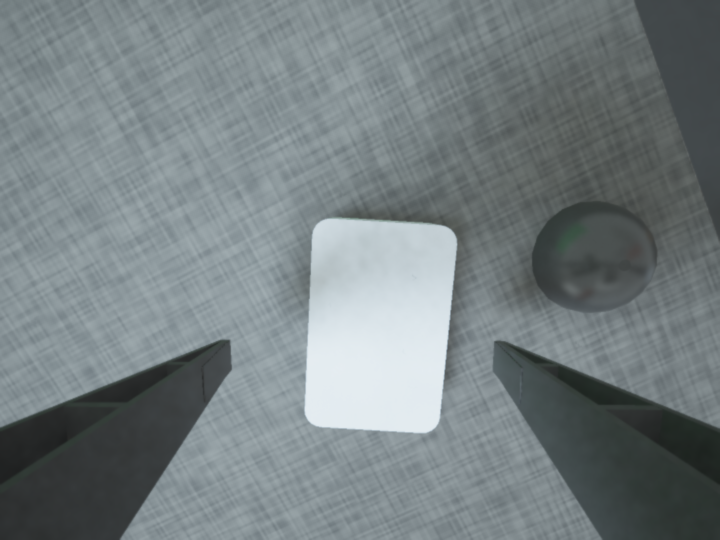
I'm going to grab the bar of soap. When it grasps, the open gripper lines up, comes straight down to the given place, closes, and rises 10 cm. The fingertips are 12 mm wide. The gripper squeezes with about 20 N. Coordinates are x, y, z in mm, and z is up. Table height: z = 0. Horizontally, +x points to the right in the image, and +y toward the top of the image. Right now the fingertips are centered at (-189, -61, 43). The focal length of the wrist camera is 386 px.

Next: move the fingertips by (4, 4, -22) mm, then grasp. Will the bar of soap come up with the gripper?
Yes.

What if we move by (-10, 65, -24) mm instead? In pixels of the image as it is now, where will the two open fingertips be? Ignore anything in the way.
(219, 179) and (458, 179)

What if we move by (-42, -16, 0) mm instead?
(122, 394) and (378, 395)

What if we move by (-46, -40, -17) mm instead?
(141, 429) and (365, 430)
